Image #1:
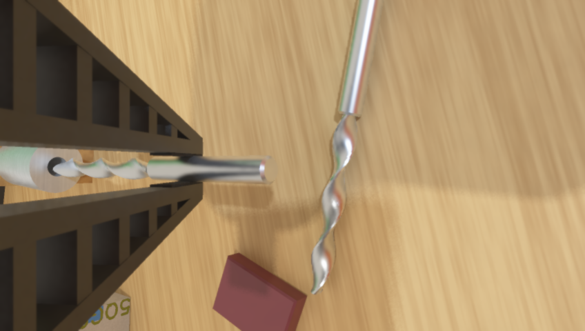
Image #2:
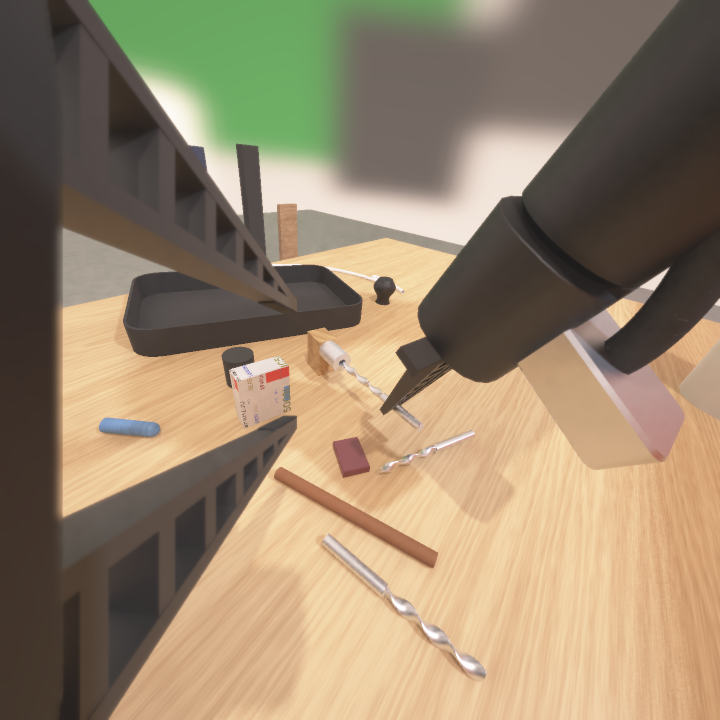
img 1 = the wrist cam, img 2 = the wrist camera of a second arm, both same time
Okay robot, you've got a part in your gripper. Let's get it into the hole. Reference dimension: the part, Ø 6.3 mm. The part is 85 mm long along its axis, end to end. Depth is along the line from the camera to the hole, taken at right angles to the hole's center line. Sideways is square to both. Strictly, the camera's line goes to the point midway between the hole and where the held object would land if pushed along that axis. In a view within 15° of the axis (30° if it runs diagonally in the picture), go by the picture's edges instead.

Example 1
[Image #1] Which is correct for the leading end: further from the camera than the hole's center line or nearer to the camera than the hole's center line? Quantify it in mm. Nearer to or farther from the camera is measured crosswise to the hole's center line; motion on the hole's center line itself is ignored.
0.1 mm nearer

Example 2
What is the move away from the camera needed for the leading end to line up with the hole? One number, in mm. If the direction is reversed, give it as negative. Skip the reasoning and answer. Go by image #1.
+0.1

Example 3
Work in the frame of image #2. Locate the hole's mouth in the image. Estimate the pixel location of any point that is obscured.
(342,362)

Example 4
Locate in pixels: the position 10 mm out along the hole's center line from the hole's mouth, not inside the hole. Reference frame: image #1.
(73,169)

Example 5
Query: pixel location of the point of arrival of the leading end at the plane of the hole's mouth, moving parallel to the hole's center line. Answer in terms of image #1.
(57,166)

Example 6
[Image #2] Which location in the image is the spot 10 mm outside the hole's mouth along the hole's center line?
(348,369)

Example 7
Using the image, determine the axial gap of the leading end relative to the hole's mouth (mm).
3.2

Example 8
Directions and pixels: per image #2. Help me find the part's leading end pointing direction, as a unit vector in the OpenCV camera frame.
[-0.63, -0.48, 0.61]

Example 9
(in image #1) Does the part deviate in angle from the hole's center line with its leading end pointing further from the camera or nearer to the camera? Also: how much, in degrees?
1° further

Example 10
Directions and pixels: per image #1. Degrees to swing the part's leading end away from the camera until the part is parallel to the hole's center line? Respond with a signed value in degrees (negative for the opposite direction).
-1

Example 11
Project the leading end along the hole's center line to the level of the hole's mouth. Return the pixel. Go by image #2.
(342,362)

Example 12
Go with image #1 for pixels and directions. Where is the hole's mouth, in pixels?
(57,166)

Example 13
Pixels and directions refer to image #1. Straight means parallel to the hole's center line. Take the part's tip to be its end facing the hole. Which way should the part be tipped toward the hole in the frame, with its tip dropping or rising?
rising

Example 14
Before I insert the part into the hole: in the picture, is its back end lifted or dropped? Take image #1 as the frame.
Lifted

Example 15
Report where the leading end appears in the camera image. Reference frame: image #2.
(344,364)

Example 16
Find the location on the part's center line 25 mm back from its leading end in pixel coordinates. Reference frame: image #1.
(106,167)

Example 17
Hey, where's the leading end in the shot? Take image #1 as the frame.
(62,167)

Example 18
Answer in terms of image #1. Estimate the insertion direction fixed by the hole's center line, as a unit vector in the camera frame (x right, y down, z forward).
[-0.83, -0.08, 0.56]

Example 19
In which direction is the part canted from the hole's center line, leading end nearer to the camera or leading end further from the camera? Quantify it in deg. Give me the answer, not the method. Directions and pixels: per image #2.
3° nearer
